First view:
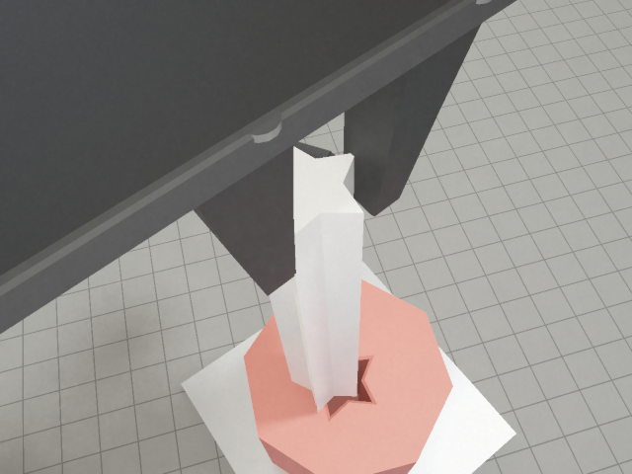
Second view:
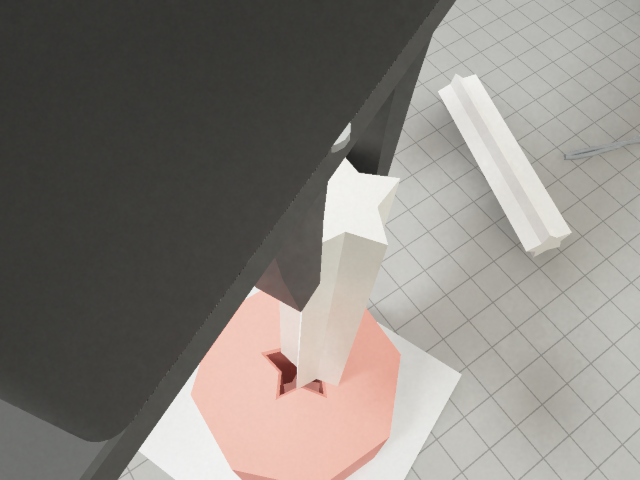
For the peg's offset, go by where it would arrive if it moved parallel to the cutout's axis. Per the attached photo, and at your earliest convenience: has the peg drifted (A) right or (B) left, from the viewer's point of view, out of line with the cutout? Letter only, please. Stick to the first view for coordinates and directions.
B
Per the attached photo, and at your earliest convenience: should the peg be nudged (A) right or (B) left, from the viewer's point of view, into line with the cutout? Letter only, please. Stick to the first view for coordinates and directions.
A
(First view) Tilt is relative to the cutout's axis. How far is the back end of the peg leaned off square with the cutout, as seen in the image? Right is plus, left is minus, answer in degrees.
-2°
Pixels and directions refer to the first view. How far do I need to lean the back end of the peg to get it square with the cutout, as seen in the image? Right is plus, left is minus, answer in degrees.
2°
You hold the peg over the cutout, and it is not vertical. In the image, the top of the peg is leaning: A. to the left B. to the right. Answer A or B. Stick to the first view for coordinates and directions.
A
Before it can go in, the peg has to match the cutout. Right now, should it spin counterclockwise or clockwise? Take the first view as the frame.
clockwise
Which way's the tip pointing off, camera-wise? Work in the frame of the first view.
Toward the camera.
